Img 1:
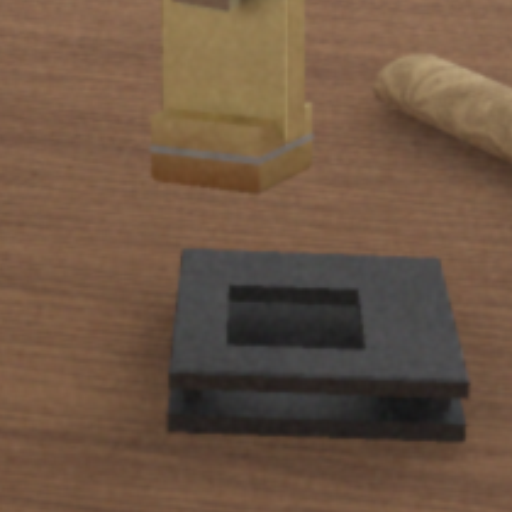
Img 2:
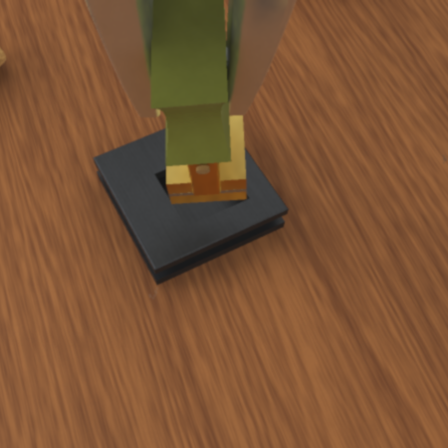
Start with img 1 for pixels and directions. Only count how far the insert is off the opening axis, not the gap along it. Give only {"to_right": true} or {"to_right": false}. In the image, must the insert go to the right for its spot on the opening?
{"to_right": true}

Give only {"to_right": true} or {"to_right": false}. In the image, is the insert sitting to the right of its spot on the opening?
{"to_right": false}

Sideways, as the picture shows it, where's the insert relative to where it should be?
Too far left

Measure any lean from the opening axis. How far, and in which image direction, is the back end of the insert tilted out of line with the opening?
3° to the left

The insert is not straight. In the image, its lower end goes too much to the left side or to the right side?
right

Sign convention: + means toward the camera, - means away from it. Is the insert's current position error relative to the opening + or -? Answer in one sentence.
The error is -.

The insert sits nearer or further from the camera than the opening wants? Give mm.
Further, 3.7 mm.

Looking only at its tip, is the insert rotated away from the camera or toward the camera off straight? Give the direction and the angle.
Toward the camera, 7°

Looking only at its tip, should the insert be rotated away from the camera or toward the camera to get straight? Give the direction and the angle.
Away from the camera, 7°

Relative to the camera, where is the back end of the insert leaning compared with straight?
Away from the camera
